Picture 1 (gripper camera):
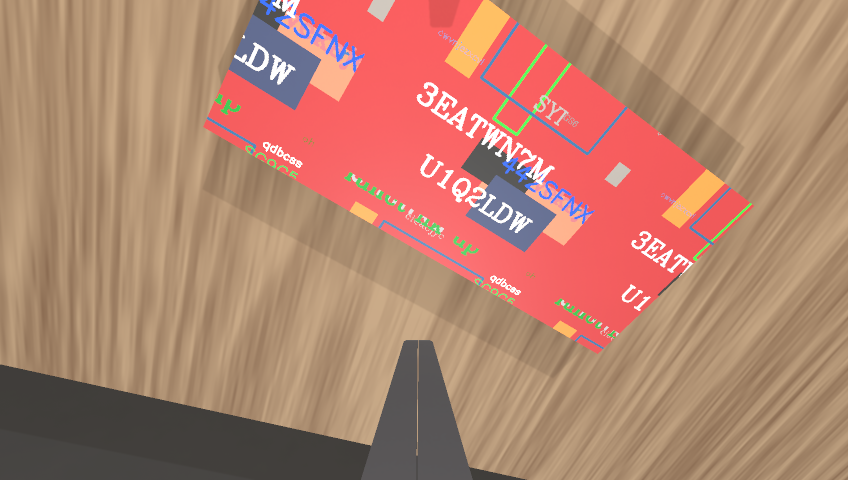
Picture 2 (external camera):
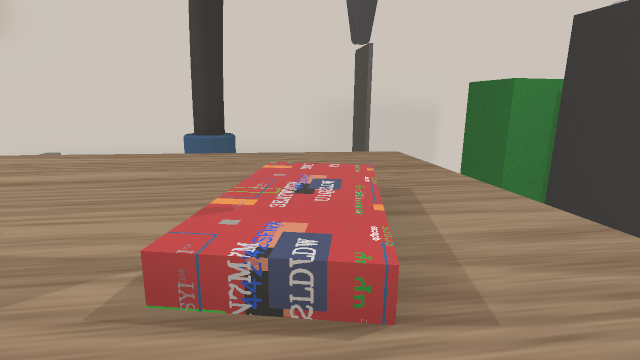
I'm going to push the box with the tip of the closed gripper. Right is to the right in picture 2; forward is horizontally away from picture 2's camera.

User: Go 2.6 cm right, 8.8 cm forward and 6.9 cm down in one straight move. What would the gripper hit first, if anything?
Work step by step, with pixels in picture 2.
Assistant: Path of the gripper's tip: (360, 43) to (376, 149)
Height above the table: 11.0 cm to 4.1 cm
Nothing is in the way.
Answer: Nothing
